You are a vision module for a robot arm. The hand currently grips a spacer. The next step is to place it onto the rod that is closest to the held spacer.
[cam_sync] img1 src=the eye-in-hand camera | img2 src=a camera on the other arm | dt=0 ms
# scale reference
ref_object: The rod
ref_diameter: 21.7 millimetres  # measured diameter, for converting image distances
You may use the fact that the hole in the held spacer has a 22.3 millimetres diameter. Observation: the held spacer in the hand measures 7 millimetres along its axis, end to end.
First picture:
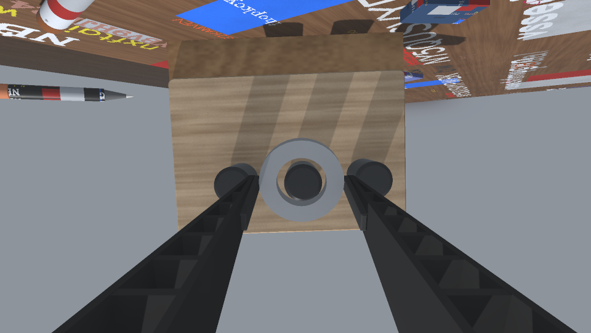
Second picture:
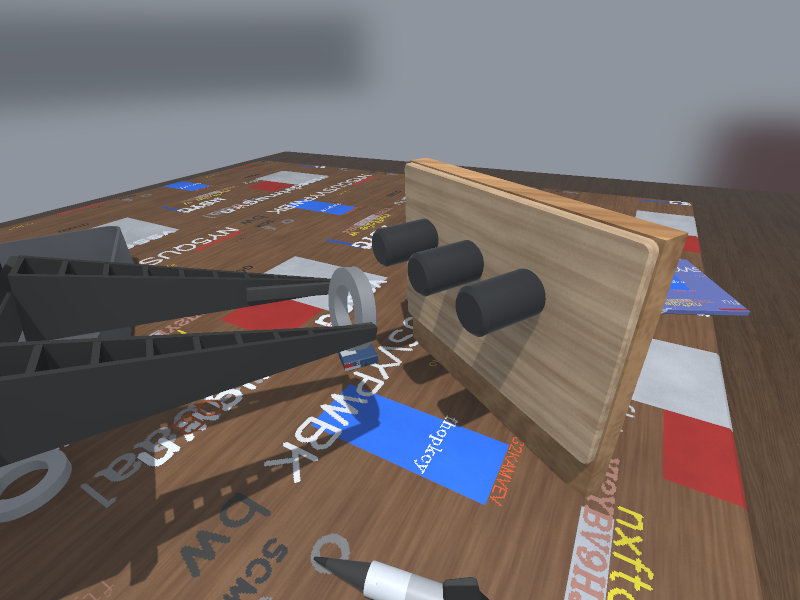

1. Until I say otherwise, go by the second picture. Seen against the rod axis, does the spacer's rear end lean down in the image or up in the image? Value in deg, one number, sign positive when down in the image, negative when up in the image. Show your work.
Leading end at (357, 307)
10 mm back along its center line: (336, 310)
If it were straight, that would be at (336, 314)
The difference has a component of 3.5 px up in the image
At about 2.25 px/mm, that's 3.5 / 2.25 = 1.6 mm
Its rear end leans asin(1.6 / 10) = 9° that way, so its leading end points down in the image
Answer: -9
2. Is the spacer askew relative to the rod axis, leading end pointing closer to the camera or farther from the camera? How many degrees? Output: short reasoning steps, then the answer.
If it were straight, the spacer would be seen about 72° from end-on
It's seen about 66° from end-on
Its rear end leans 72 - 66 = 6° closer to the camera, so its leading end points farther from the camera
Answer: farther, 6°
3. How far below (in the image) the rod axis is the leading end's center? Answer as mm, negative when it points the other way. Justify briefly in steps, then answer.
Leading end at (357, 307), rod at (416, 275)
Gap along the axis ≈ 32.5 mm
Pushed straight on, it lands at (418, 289)
Its miss has a component of 13.3 px down in the image
Scale that way ≈ 2.06 px/mm
Offset = 13.3 / 2.06 = 6.5 mm
Answer: +6.5
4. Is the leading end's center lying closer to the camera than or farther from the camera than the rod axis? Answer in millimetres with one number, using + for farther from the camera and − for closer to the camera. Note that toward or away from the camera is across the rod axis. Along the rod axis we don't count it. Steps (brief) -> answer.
Leading end at (357, 307), rod at (416, 275)
Gap along the axis ≈ 32.5 mm
Pushed straight on, it lands at (418, 289)
Its miss has a component of 2.6 px farther from the camera
Scale that way ≈ 0.95 px/mm
Offset = 2.6 / 0.95 = 2.7 mm
Answer: +2.7
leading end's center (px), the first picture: (301, 178)
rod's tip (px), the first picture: (303, 183)
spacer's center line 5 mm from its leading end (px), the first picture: (301, 181)
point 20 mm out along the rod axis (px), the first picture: (303, 188)
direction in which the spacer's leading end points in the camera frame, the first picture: [0.01, -0.27, 0.96]
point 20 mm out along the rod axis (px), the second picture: (379, 286)
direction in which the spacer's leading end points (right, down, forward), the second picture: [0.86, -0.10, 0.51]
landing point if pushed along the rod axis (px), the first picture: (300, 171)
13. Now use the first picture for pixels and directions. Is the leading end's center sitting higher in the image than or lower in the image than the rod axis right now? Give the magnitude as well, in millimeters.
higher, 6.9 mm
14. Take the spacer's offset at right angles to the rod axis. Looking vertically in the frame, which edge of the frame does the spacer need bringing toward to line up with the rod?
The bottom edge
